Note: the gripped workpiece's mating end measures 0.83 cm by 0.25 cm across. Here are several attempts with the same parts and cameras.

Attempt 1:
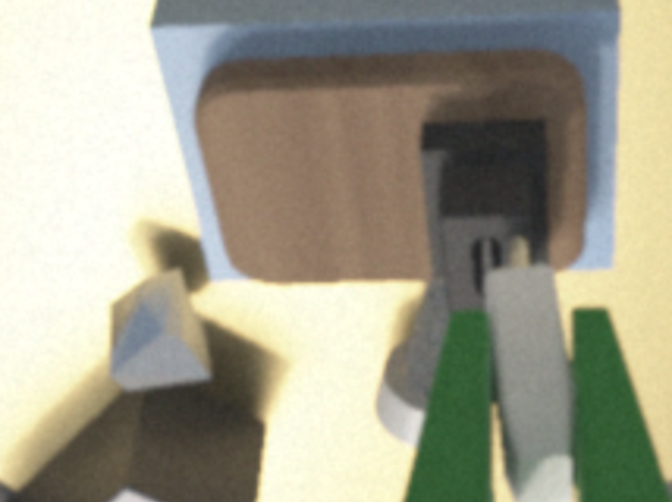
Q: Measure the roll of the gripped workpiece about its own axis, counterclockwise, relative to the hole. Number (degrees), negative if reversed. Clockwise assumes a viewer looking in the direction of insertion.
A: 0
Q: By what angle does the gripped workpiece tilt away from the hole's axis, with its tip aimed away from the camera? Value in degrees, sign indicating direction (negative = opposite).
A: 0
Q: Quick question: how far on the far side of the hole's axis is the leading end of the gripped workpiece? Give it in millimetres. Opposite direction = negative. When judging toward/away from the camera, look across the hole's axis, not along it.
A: -0.8
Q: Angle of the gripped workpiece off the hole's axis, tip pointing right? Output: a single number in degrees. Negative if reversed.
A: -4
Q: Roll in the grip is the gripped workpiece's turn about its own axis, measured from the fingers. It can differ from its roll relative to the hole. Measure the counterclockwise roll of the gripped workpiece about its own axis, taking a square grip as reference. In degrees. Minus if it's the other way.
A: 0
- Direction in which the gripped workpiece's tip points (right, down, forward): [-0.09, -0.73, 0.68]

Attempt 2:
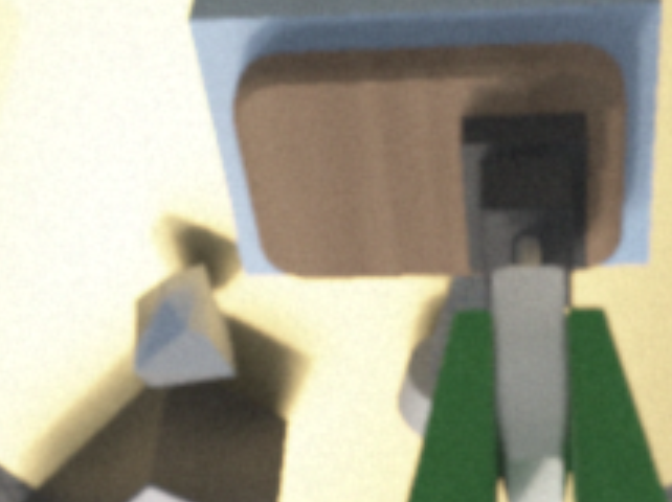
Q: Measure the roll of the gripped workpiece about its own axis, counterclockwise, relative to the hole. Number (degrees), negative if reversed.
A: 0
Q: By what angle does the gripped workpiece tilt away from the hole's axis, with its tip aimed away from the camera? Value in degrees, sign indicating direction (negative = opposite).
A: 0
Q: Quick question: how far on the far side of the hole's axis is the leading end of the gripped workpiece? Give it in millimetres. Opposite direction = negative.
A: 0.0
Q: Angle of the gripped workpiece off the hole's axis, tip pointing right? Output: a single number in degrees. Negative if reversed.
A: 0
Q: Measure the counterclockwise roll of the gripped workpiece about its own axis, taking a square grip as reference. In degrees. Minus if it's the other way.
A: 0
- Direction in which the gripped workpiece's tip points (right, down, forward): [-0.01, -0.73, 0.68]

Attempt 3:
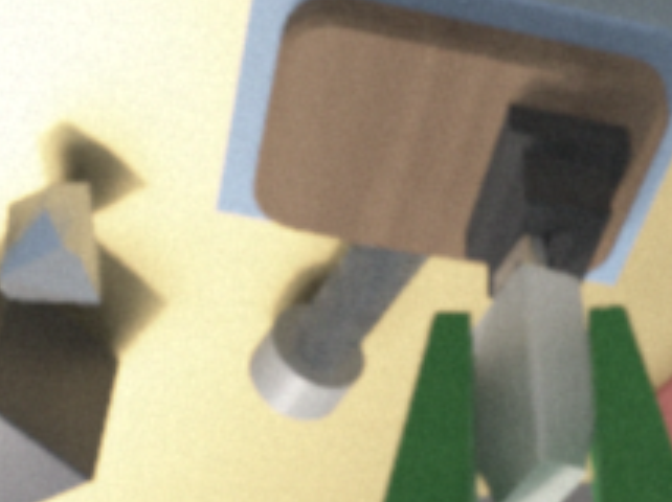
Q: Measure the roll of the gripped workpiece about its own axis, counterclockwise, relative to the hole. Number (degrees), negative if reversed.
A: -12
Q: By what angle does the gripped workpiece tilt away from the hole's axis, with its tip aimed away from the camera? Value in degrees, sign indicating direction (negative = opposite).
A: -2
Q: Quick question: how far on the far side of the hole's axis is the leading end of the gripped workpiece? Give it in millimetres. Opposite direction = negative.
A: -0.5
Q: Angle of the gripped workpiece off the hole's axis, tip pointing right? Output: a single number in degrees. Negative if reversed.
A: -3
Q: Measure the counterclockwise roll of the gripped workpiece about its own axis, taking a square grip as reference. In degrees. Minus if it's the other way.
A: -29
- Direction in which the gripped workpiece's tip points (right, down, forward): [-0.07, -0.75, 0.65]

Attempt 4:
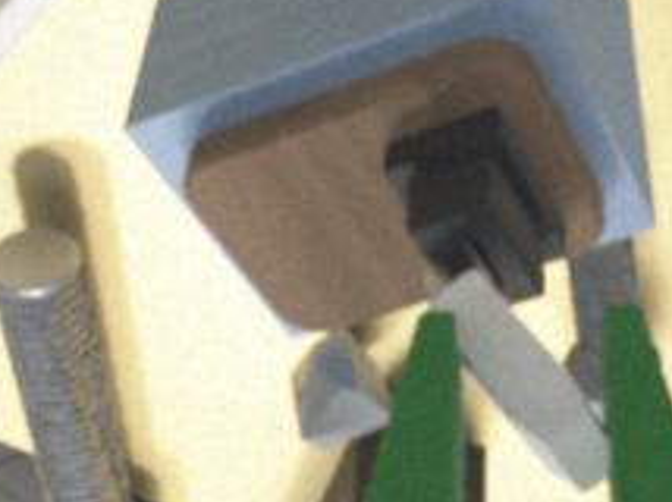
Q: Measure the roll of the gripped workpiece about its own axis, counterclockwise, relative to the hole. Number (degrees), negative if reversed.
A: 1
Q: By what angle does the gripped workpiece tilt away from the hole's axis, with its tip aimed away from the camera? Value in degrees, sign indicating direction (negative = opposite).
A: 11
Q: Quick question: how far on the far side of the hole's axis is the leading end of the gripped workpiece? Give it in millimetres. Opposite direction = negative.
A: 2.5
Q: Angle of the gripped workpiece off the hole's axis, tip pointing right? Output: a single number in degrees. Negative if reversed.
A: -27
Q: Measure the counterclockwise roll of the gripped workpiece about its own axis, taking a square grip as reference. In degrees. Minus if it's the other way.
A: 24
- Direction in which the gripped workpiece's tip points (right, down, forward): [-0.47, -0.53, 0.70]

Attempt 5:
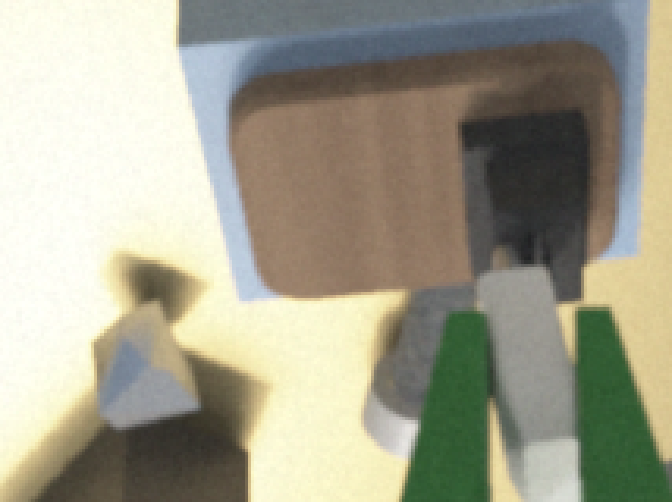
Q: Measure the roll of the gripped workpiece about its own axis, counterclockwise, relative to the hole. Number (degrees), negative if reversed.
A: 0
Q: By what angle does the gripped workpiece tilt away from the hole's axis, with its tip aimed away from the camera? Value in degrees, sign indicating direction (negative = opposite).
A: 5
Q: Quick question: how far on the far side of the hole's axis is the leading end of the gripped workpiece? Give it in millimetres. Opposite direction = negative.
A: 0.4
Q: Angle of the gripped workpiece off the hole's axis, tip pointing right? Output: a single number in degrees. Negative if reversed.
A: -1
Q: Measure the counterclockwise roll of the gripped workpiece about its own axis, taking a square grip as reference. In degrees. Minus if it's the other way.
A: 1
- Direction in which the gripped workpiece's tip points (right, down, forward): [-0.14, -0.65, 0.75]

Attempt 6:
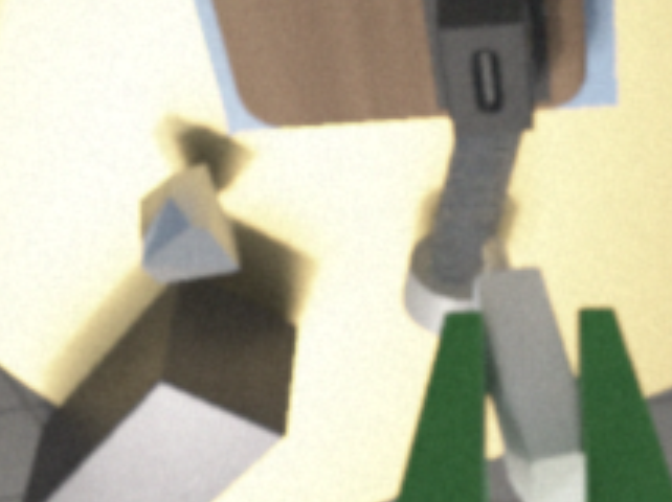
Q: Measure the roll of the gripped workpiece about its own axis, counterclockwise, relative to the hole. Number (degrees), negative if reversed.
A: -3
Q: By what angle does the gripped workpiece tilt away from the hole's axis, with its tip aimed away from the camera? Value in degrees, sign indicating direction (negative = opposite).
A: 0
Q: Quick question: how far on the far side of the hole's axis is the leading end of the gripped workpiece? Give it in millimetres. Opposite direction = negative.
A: 10.1
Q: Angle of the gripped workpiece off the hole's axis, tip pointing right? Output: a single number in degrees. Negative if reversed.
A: -11
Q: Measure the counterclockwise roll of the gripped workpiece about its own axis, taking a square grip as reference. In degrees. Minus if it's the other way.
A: 0
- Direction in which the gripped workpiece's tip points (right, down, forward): [-0.20, -0.72, 0.66]
